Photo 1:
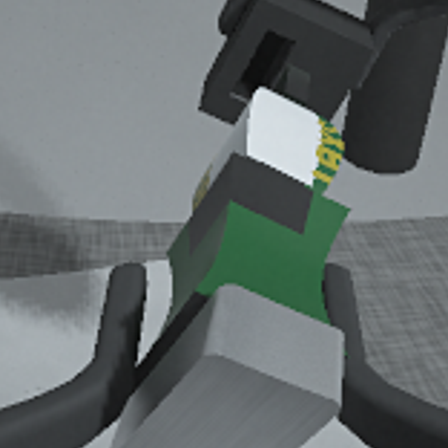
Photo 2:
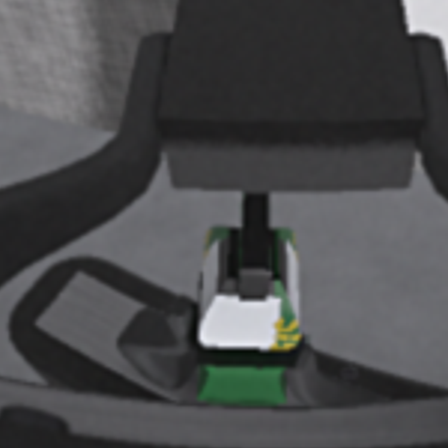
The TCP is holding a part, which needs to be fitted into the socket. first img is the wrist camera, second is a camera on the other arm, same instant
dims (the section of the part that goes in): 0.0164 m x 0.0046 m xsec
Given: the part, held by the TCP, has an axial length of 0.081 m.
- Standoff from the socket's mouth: 25.4 mm
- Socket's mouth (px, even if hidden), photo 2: (246, 99)
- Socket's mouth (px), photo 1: (262, 69)
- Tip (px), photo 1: (279, 99)
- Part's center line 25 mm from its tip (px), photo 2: (250, 288)

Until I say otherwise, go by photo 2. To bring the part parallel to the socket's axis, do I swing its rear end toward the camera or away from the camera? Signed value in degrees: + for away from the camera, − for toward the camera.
-1

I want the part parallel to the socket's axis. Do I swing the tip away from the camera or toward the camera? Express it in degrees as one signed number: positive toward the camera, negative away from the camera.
-1
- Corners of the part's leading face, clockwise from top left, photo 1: (289, 63), (308, 74), (270, 133), (251, 124)

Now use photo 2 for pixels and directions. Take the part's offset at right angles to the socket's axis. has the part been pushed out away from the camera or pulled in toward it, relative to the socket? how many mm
pulled in toward the camera, 7.6 mm
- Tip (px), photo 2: (256, 228)

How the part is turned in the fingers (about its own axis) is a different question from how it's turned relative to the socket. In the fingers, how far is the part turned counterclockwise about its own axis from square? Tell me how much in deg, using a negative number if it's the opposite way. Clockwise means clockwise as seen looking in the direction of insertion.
-27
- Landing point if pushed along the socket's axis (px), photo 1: (280, 44)
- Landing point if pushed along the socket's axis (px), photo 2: (250, 141)

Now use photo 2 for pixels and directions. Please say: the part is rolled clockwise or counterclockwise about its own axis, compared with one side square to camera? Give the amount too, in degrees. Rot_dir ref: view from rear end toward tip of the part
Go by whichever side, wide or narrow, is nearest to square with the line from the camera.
5° clockwise
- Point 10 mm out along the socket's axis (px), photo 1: (261, 90)

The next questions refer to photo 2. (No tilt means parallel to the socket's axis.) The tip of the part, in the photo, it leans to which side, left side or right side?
right
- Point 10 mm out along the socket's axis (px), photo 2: (249, 139)
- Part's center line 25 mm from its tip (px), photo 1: (267, 170)

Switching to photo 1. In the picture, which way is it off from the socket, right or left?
right
